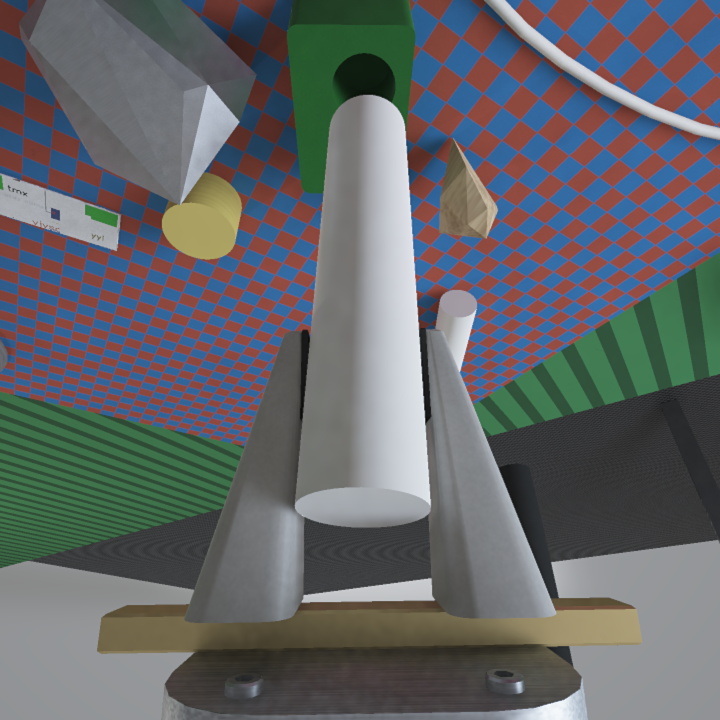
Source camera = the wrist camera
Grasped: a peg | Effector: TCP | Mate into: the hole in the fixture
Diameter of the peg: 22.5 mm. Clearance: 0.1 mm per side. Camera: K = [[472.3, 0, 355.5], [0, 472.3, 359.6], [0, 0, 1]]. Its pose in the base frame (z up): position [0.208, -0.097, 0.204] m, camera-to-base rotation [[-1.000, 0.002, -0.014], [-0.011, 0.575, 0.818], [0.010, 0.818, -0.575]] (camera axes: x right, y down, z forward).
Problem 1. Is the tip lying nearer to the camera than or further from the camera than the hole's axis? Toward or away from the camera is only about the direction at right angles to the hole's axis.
Nearer

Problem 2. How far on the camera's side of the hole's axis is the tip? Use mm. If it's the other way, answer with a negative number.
5.7
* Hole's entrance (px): [363, 88]
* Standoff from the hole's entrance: 39.9 mm

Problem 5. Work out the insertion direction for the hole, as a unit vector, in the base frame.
[0.00, 0.00, -1.00]
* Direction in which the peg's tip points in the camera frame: [0.02, -0.83, 0.56]
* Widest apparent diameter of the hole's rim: 67 px
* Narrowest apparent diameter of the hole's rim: 63 px
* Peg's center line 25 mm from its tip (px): [366, 186]

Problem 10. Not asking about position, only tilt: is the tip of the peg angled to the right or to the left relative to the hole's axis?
Right

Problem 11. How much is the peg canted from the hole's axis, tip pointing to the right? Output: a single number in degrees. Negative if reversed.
1.8
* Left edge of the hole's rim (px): [332, 90]
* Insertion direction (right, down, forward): [-0.01, -0.82, 0.57]
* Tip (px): [367, 133]

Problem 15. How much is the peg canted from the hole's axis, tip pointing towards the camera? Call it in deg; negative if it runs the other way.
1.1
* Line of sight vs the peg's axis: 30.5 degrees

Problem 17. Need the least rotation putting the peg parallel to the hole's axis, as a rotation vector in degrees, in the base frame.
[1, -2, 0]

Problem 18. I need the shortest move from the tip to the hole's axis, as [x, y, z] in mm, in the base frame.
[0.1, 5.8, 0.0]
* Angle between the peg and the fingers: 16.4 degrees

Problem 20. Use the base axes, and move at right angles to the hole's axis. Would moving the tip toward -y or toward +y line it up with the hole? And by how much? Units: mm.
5.8 mm +y
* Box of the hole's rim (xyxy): [332, 53, 395, 119]
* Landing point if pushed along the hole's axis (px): [364, 70]
